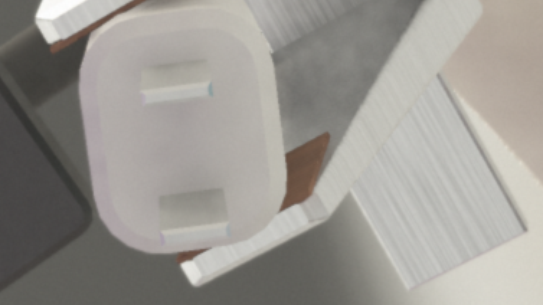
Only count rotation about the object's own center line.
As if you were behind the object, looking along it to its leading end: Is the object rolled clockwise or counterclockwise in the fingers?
counterclockwise
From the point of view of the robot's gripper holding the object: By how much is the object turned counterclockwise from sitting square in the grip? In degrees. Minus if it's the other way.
23
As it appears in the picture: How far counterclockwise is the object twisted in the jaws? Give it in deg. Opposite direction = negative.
-23
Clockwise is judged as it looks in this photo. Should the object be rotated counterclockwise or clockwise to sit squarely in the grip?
counterclockwise
